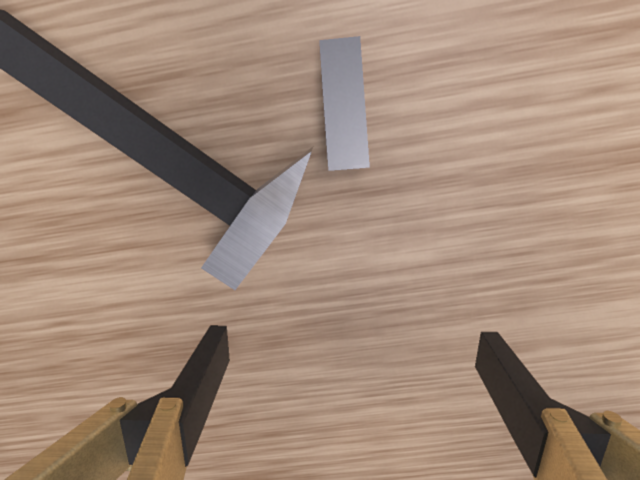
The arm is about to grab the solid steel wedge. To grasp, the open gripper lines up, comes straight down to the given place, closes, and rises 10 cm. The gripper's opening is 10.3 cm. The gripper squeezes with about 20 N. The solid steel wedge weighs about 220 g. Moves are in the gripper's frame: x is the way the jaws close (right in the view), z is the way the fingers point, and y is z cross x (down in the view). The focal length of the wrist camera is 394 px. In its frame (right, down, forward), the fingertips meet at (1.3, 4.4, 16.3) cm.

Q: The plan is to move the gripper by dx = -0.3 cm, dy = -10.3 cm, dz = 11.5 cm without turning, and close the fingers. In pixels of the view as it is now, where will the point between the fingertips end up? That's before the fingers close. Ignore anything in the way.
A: (344, 86)

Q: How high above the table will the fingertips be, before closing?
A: 0.6 cm

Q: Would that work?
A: Yes

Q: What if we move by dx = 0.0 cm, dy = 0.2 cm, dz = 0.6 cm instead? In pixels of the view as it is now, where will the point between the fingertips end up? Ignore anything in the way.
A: (350, 343)

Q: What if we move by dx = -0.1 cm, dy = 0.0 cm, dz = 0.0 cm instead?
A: (350, 346)

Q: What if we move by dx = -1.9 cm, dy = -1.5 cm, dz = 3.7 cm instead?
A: (311, 275)

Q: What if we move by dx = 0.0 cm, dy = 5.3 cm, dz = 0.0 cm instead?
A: (347, 443)
